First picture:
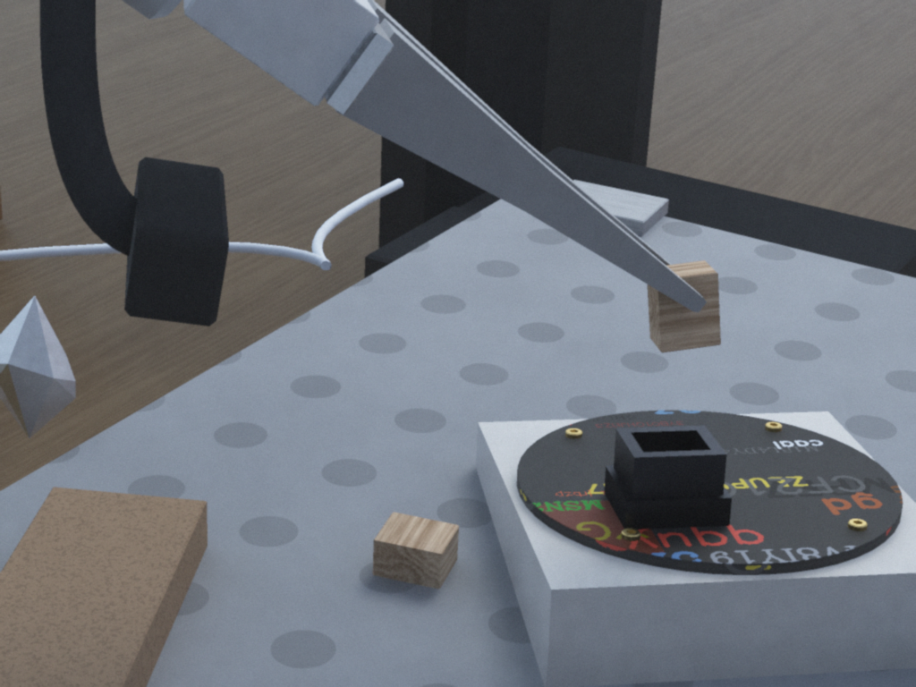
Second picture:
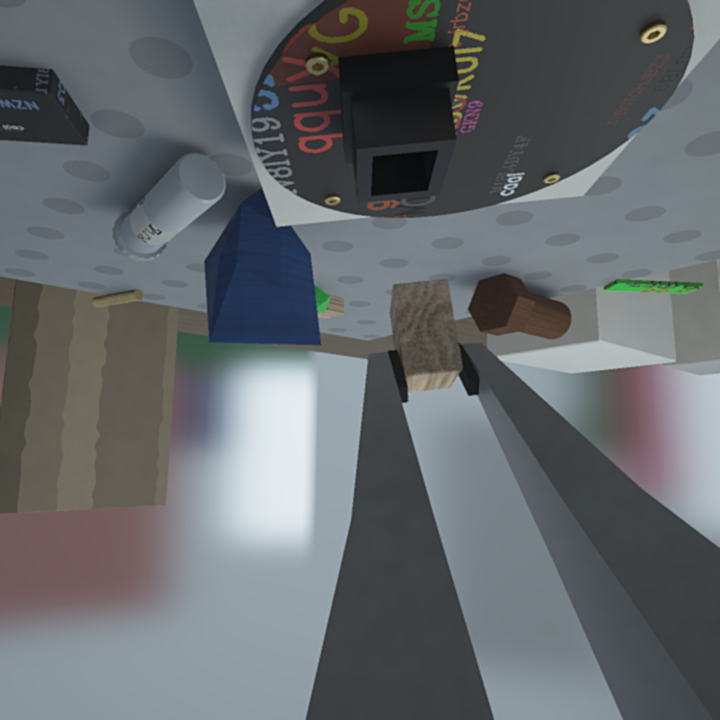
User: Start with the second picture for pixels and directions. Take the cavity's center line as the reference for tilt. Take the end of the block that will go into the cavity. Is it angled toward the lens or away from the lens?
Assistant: Away from the lens
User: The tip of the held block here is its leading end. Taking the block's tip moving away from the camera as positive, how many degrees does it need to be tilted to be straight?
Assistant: -6.5°
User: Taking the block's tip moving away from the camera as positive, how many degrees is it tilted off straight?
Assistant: 6.5°
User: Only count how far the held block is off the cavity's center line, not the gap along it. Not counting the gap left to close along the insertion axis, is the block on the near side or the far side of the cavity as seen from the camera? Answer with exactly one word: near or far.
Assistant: far
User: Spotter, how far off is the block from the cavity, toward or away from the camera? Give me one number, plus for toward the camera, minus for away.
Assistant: -2.3 mm
